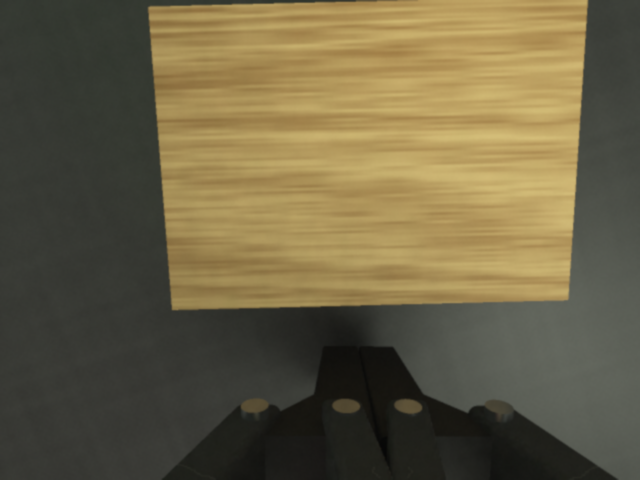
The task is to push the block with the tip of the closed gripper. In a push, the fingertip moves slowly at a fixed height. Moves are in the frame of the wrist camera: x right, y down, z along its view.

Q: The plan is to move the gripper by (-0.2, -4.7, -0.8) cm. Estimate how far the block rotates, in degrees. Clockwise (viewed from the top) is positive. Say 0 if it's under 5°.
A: 0

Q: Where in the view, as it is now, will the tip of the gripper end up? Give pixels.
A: (352, 177)

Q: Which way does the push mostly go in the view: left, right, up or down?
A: up

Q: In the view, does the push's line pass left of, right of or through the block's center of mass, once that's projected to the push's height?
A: Through it
